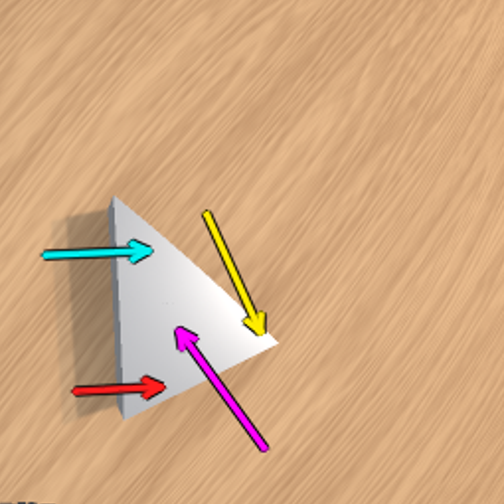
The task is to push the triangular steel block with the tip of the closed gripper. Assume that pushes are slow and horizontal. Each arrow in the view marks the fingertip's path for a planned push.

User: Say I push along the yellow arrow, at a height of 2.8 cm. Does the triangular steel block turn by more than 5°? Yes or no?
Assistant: Yes
